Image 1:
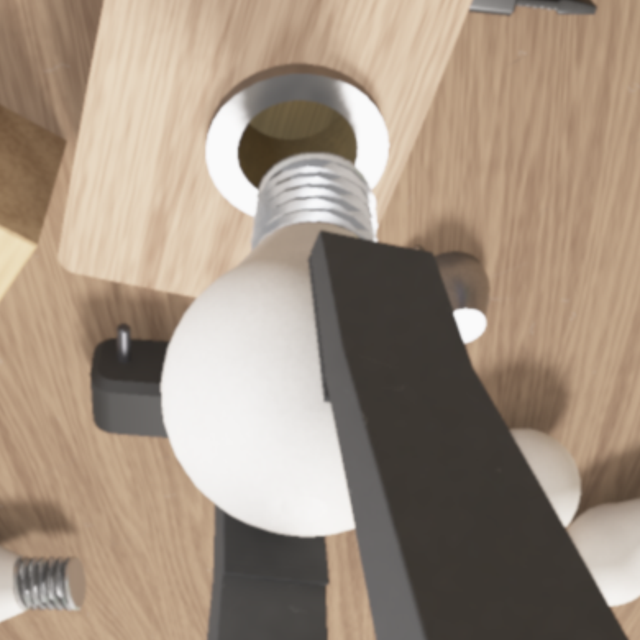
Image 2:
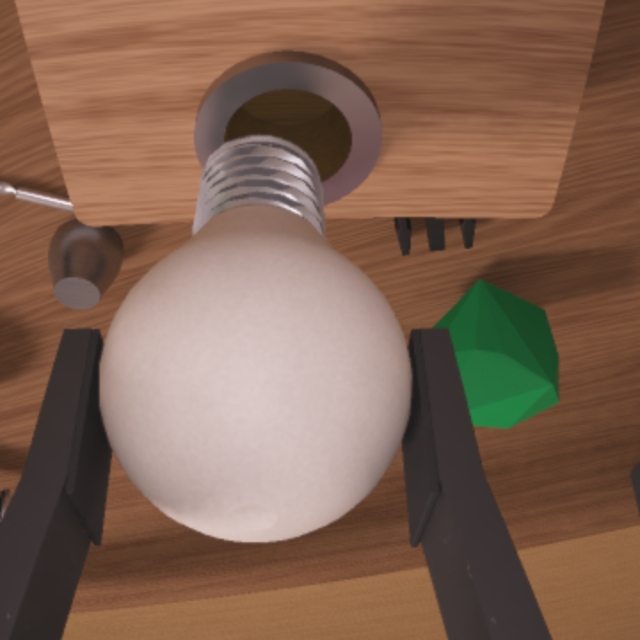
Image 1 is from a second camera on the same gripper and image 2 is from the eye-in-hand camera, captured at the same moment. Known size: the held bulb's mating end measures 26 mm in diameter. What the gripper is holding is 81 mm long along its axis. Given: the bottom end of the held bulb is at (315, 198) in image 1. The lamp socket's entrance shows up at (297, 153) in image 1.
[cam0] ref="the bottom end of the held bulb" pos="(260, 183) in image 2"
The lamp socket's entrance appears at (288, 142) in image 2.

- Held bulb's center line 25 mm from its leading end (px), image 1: (313, 272)
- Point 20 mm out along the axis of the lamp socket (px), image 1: (303, 208)
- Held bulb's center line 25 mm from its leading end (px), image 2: (258, 258)
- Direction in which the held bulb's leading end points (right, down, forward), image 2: [0.00, -0.76, 0.64]
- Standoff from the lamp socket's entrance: 0.73 cm
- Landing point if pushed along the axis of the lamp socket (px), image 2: (261, 162)
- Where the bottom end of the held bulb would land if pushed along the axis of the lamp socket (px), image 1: (313, 178)

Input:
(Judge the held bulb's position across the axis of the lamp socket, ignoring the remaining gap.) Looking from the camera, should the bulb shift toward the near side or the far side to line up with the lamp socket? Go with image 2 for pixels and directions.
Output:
Near side

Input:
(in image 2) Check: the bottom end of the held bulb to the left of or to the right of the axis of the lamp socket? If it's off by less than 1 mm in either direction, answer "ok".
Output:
Left

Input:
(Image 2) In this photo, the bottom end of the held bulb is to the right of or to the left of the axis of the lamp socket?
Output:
Left

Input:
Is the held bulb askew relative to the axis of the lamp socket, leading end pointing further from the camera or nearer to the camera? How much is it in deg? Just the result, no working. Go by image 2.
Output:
Further, 5.3 degrees

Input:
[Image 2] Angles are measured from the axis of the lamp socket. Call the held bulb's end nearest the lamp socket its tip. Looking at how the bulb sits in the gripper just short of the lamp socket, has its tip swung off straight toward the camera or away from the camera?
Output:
Its tip has swung 5.3° away from the camera.

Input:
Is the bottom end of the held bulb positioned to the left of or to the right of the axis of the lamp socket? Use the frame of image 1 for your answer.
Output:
Right

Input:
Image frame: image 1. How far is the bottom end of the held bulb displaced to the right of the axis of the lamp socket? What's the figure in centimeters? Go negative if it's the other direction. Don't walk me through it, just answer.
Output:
0.28
